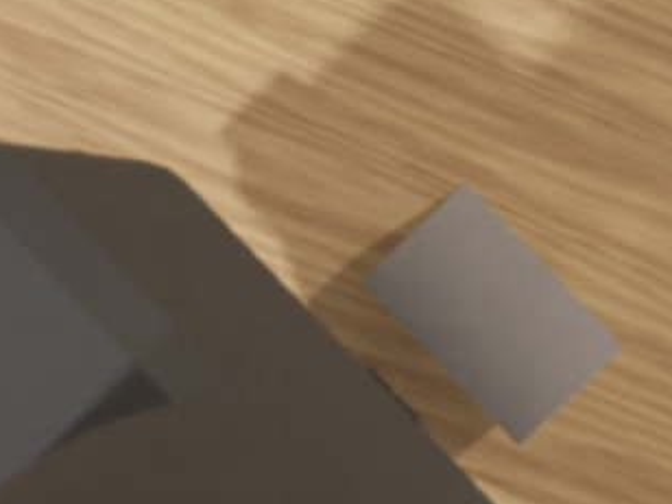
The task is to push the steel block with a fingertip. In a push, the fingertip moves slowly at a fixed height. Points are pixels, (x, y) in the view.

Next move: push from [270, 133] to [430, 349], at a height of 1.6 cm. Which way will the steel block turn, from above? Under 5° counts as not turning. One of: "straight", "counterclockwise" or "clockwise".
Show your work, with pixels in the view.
In the view, it goes mostly down.
The center of mass is at [488, 306].
The push's line passes left of the center of mass.
Pushing down, left of the center of mass, turns it counterclockwise.
Answer: counterclockwise
